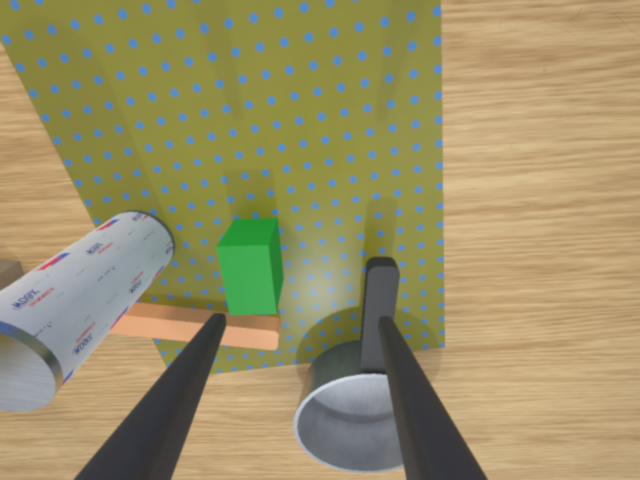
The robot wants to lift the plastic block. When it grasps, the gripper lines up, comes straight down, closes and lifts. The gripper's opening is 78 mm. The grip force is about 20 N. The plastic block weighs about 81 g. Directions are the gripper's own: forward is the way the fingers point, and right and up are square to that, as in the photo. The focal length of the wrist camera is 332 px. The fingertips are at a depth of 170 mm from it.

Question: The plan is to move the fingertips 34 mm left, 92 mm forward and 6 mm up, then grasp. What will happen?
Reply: It's held firmly, and lifts cleanly.
